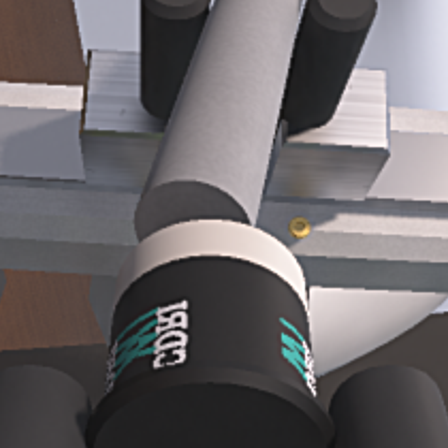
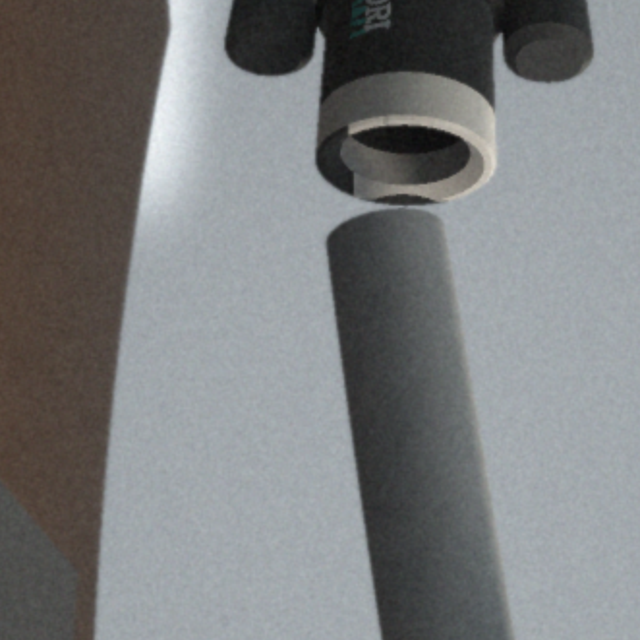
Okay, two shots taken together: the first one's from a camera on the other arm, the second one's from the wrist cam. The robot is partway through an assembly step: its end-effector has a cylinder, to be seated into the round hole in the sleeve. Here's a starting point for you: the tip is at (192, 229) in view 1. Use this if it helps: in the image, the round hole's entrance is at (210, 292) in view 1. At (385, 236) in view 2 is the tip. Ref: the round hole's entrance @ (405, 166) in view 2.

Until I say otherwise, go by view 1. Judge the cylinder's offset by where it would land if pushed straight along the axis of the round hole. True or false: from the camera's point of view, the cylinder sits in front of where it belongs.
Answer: True
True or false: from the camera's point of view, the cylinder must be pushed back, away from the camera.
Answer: True
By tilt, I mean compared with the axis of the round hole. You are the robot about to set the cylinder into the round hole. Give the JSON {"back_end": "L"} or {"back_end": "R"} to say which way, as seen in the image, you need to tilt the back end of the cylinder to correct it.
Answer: {"back_end": "L"}
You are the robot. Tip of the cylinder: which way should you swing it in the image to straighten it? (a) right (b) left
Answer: a
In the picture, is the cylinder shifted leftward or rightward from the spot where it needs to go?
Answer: It's shifted leftward.
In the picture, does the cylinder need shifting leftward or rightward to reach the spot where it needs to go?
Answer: It needs shifting rightward.
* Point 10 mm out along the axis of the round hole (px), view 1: (210, 236)
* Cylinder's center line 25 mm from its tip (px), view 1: (225, 117)
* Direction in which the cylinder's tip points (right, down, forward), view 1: [-0.16, 0.57, -0.80]
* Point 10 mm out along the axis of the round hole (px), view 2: (403, 242)
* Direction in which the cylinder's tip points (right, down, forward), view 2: [-0.16, -0.98, 0.14]
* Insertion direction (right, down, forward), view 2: [0.01, -0.99, 0.15]
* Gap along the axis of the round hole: 0.81 cm
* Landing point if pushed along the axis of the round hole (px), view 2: (387, 176)
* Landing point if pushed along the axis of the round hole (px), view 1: (191, 274)
